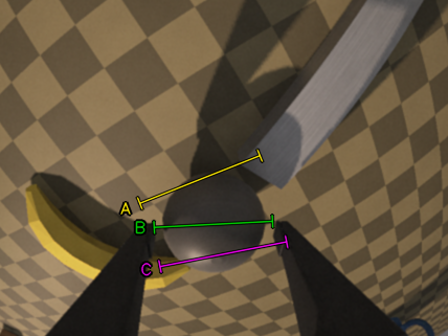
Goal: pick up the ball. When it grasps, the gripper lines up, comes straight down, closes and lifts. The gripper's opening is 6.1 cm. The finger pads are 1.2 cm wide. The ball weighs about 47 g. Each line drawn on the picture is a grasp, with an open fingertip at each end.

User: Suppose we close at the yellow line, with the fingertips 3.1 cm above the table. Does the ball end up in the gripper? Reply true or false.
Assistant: false
